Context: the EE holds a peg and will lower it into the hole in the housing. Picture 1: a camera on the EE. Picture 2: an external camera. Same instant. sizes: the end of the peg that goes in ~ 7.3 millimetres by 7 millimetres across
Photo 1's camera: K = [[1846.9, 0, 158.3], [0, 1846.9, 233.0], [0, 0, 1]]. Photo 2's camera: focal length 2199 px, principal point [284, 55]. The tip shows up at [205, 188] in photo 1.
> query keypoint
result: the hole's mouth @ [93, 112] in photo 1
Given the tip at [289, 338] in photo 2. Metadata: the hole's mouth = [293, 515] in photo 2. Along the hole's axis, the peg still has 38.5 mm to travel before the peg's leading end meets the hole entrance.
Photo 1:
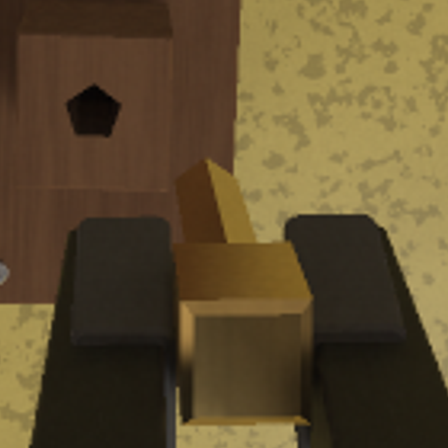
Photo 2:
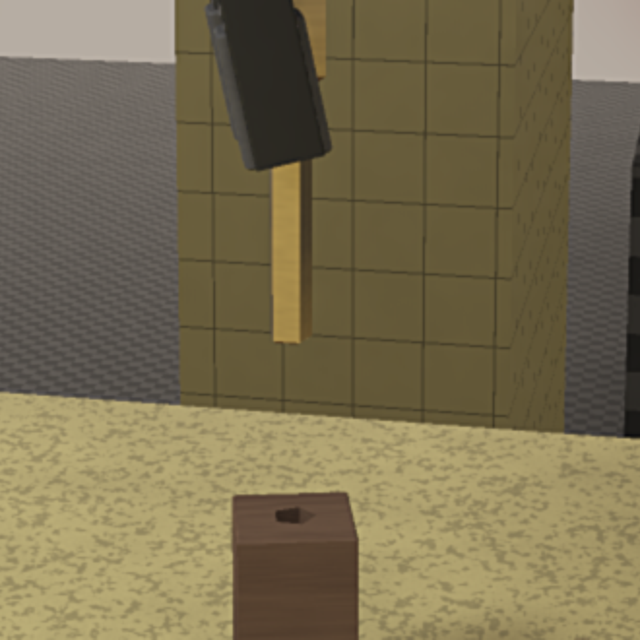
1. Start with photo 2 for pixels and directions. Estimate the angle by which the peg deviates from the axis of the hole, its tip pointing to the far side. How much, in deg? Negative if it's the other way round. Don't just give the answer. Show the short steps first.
Tip at [289, 338]
30 mm back along its center line: [289, 168]
If it were straight, that would be at [289, 168]
The difference has a component of 0.4 px to the near side
At about 1.52 px/mm, that's 0.4 / 1.52 = 0.3 mm
Its back end leans asin(0.3 / 30) = 1° that way, so its tip points to the far side
Answer: 1
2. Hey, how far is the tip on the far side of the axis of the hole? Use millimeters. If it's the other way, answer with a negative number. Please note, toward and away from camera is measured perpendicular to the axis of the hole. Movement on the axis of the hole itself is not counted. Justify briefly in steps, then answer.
Tip at [289, 338], hole at [293, 515]
Gap along the axis ≈ 38.5 mm
Pushed straight in, it lands at [290, 548]
Its miss has a component of 32.6 px to the near side
Scale that way ≈ 2.35 px/mm
Offset = 32.6 / 2.35 = 13.9 mm
Answer: -13.9
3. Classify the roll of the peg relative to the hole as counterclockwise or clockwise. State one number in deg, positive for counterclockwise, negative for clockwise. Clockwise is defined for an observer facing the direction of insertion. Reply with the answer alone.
2
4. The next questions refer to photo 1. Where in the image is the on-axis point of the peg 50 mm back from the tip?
[233, 309]
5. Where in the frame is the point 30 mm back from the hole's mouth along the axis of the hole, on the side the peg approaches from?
[88, 157]
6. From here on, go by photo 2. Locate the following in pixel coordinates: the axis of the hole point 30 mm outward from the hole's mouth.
[293, 357]
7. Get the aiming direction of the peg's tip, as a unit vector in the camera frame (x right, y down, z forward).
[0.00, 0.98, 0.21]
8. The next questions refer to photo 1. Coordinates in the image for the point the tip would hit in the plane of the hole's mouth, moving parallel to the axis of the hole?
[194, 126]
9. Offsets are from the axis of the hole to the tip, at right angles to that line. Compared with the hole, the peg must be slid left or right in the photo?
Left
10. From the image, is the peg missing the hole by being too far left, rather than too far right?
No
